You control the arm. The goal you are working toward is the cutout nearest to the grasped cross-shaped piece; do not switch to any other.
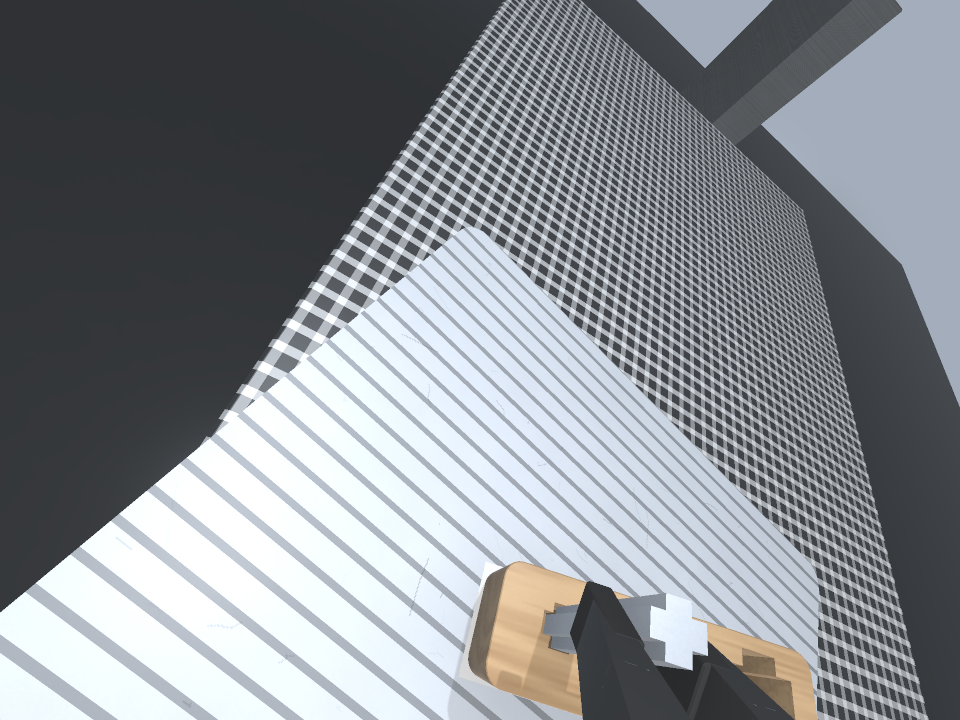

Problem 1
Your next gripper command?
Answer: It's lined up and straight, so slide it straight in.
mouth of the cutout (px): (561, 627)
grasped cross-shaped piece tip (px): (561, 629)
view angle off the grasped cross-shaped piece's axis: 19°
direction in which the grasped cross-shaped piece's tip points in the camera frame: [-0.17, 0.52, 0.83]
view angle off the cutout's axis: 19°
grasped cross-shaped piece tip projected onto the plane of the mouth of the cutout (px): (560, 629)
